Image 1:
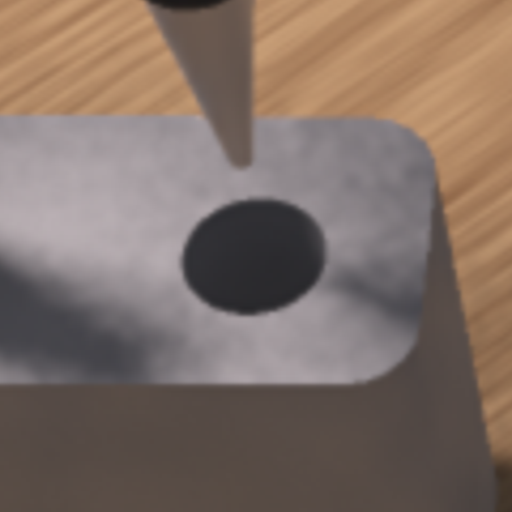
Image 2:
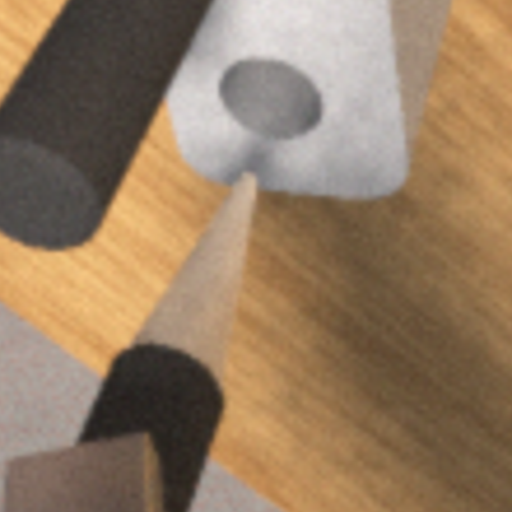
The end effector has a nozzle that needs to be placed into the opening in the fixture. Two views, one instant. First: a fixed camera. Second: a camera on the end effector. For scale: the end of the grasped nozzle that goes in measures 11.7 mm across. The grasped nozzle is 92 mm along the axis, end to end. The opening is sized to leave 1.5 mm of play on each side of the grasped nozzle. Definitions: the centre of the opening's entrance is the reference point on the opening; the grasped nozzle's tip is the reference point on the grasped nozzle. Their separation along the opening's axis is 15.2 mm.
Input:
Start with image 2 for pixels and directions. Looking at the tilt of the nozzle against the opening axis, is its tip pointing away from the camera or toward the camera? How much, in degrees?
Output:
0°
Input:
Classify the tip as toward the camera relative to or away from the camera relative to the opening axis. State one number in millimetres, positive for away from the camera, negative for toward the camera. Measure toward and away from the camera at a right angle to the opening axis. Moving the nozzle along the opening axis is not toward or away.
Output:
0
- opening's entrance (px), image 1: (254, 256)
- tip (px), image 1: (241, 160)
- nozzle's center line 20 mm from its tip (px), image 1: (211, 38)
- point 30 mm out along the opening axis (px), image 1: (210, 79)
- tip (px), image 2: (248, 179)
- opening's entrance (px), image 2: (270, 99)
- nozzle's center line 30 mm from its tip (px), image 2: (175, 365)
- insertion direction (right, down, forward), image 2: [0.36, -0.58, 0.73]
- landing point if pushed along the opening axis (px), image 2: (278, 103)
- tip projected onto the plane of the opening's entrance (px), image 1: (262, 248)
